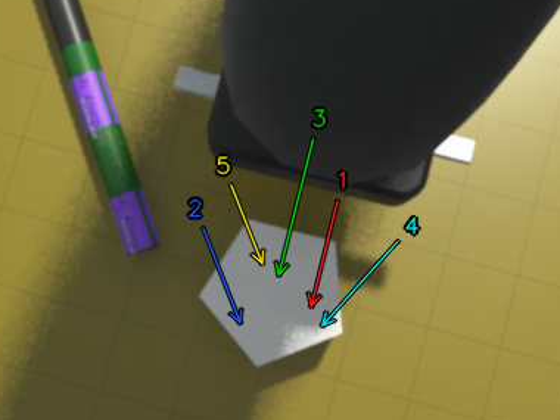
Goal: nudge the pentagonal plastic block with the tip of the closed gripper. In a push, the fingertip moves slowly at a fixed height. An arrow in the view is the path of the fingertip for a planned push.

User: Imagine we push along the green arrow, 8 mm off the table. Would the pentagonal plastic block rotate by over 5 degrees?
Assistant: No.
